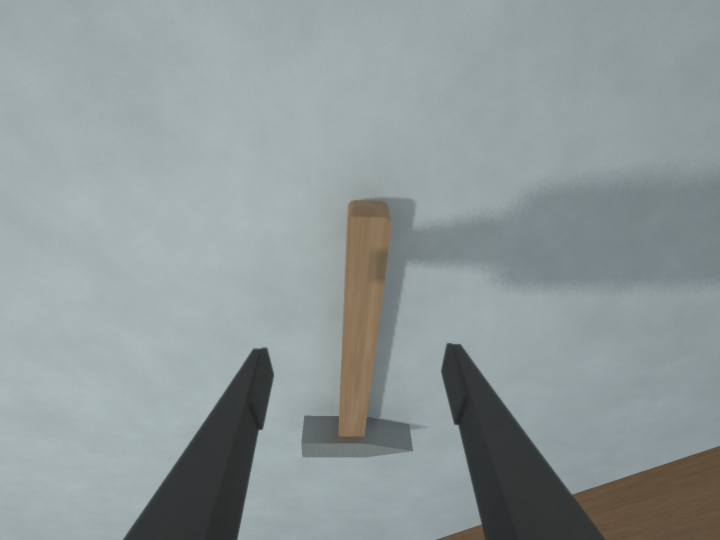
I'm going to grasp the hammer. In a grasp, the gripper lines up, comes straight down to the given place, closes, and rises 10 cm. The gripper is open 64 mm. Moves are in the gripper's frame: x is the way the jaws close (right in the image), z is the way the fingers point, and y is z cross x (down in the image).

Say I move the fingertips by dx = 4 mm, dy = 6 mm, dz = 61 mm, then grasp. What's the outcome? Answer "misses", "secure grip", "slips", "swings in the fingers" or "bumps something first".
swings in the fingers

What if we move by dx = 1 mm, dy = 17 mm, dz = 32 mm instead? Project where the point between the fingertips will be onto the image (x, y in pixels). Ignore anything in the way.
(359, 327)

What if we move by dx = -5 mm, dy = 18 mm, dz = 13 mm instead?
(346, 361)
